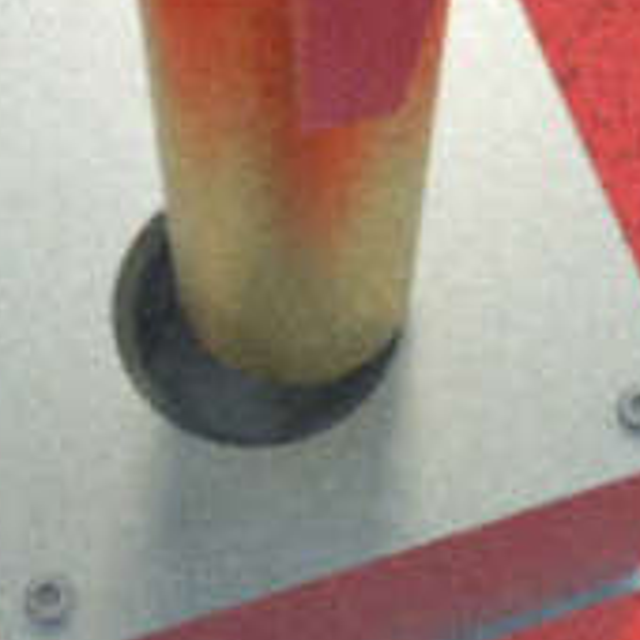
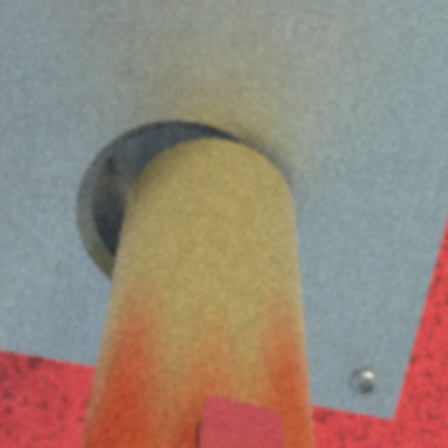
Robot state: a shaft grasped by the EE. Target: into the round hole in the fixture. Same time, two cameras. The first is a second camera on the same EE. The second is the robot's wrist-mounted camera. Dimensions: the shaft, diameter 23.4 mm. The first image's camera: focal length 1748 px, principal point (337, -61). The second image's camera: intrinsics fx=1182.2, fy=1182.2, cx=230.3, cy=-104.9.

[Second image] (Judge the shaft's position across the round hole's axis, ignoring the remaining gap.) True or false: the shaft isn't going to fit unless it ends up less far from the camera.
False
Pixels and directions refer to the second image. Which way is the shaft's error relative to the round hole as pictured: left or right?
Right
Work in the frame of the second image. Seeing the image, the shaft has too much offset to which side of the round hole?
The right
